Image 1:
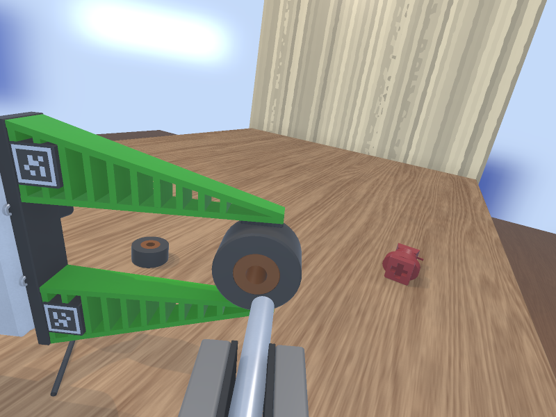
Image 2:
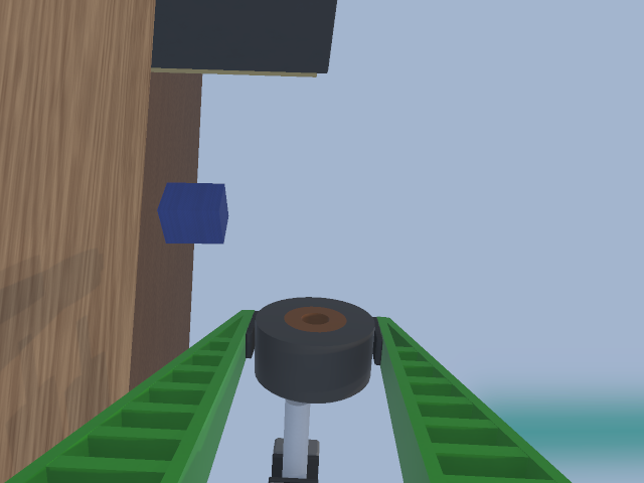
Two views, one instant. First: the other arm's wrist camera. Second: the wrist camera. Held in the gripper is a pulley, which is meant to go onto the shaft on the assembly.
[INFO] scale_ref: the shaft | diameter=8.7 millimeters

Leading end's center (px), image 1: (256, 275)
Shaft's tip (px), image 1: (262, 305)
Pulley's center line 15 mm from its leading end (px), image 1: (260, 256)
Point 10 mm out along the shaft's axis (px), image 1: (265, 289)
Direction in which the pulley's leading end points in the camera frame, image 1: [-0.05, 0.36, -0.93]
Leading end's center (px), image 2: (312, 371)
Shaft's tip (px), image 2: (297, 398)
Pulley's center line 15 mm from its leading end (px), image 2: (314, 328)
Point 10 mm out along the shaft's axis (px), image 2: (299, 372)
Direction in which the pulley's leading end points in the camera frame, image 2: [-0.05, 0.97, 0.24]
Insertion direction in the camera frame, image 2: [-0.05, 0.97, 0.24]
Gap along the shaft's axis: 13.2 mm
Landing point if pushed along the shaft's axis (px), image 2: (310, 406)
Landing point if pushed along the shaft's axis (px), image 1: (252, 294)

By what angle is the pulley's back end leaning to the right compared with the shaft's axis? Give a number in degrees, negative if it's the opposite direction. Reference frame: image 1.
0.0

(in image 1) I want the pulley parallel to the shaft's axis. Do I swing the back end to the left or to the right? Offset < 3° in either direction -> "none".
none

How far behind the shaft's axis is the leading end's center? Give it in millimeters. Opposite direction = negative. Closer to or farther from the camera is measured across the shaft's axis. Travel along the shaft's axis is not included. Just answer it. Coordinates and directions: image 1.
-4.2
